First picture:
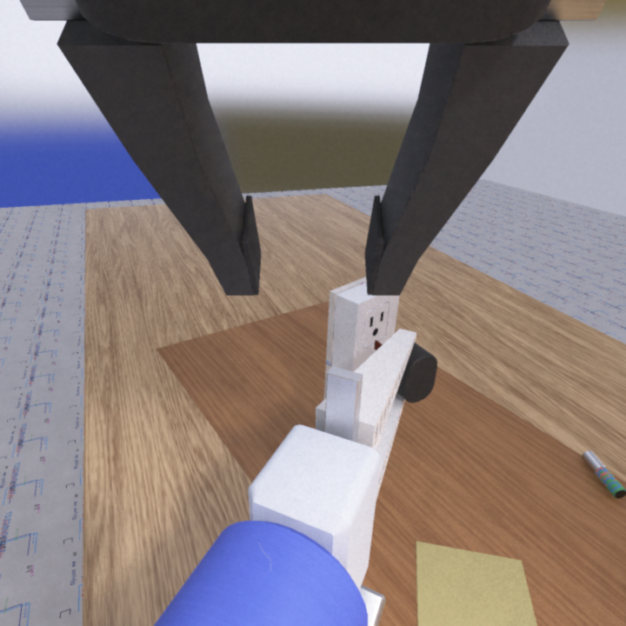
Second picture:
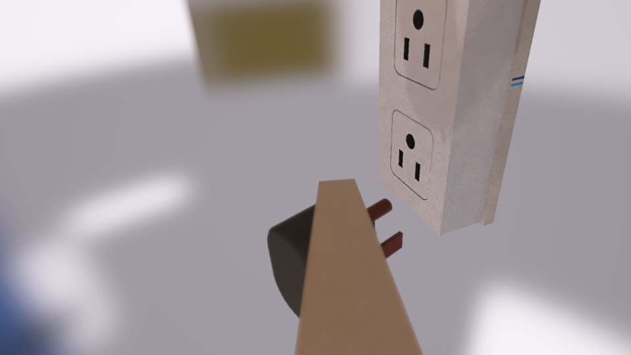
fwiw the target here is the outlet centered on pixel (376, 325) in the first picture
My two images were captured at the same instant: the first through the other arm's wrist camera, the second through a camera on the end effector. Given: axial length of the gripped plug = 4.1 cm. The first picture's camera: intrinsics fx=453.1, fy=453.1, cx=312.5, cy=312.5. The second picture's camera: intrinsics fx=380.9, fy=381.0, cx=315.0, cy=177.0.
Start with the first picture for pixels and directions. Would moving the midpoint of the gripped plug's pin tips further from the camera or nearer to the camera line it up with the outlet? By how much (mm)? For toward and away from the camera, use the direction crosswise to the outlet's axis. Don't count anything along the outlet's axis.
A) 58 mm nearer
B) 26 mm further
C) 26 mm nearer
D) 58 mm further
B
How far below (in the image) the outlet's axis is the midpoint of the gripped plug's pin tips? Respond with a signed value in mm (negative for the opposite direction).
13
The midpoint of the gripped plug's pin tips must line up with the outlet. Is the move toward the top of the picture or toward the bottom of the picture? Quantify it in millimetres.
up, 13 mm
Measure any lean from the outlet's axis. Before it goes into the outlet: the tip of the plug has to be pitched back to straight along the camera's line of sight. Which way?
Toward the lens
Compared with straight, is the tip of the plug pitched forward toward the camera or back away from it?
The tip is pitched back away from the camera.
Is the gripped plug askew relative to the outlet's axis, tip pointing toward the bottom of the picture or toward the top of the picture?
up
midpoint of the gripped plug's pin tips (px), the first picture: x=382, y=348
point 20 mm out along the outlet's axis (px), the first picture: x=398, y=335
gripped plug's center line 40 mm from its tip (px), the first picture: x=421, y=379
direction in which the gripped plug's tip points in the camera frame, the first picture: [-0.47, -0.40, 0.79]
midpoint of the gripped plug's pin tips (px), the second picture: x=387, y=218
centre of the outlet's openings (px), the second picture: x=409, y=154
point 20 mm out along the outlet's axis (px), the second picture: x=366, y=165
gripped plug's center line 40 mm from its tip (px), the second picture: x=292, y=278
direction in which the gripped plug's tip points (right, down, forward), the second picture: [0.78, -0.38, 0.49]
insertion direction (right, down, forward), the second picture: [0.93, -0.24, 0.27]
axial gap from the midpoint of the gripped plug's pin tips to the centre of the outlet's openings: 27 mm
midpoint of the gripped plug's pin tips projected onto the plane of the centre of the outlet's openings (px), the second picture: x=454, y=197
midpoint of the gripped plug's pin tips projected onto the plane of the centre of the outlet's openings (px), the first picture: x=351, y=333
